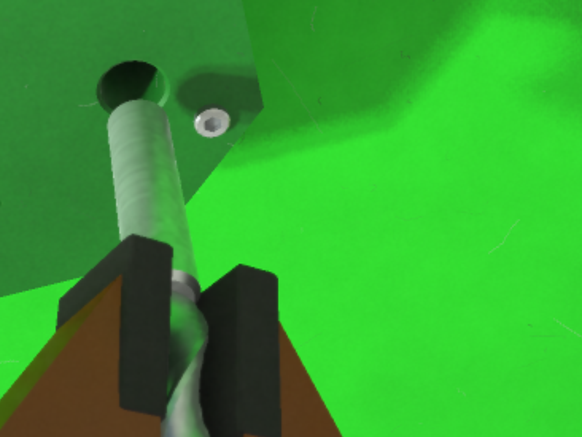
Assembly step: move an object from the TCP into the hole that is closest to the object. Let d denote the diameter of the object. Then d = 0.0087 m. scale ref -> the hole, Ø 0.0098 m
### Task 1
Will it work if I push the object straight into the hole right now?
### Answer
Yes. It's lined up and straight, so push it straight in.
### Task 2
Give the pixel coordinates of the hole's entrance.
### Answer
(133, 90)
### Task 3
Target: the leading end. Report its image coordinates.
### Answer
(137, 120)
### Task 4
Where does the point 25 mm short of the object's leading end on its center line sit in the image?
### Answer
(156, 240)
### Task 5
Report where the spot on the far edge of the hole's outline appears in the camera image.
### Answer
(137, 116)
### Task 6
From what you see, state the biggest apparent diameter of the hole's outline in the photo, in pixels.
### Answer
66
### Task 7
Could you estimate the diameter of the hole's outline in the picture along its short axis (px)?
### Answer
53
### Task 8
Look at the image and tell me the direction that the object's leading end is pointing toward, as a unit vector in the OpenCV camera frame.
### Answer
[-0.17, -0.57, 0.81]
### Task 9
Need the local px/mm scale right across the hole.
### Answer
6.7
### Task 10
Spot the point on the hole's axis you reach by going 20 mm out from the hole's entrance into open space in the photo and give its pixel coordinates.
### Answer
(146, 175)
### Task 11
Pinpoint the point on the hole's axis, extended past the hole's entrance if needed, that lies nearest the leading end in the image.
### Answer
(138, 122)
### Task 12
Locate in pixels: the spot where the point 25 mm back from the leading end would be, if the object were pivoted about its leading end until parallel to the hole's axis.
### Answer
(156, 240)
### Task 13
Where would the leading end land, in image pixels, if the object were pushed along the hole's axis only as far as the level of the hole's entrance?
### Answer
(132, 88)
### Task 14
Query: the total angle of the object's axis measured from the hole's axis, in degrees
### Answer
0
